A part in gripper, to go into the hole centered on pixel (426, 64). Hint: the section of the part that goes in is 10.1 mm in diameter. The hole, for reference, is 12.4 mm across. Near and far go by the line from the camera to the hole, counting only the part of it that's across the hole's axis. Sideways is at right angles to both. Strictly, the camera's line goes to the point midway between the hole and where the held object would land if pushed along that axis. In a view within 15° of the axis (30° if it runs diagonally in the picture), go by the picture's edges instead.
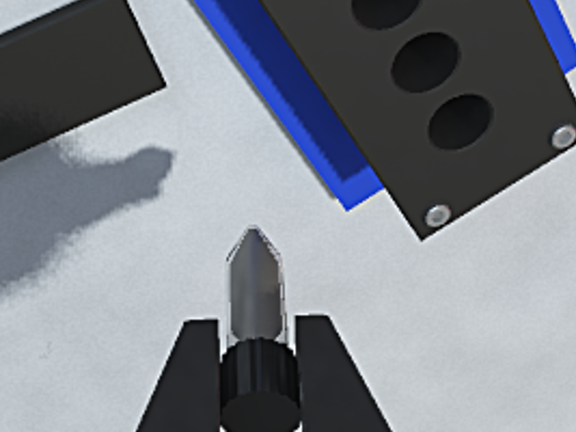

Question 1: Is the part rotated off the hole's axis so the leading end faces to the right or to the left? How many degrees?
13° right

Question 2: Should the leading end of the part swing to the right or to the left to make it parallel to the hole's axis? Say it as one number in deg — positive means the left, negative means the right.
13

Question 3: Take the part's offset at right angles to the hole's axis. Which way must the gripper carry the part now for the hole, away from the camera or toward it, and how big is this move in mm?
Toward the camera, 13 mm.

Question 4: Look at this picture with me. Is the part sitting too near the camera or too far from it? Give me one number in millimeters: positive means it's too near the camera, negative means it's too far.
-13 mm
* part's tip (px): (252, 229)
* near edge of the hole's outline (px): (414, 39)
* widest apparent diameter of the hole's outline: 72 px
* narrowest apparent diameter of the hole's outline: 54 px
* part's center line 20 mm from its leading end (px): (256, 308)
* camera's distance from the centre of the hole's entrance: 21.0 cm
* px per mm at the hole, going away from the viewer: 4.4
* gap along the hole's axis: 0 mm
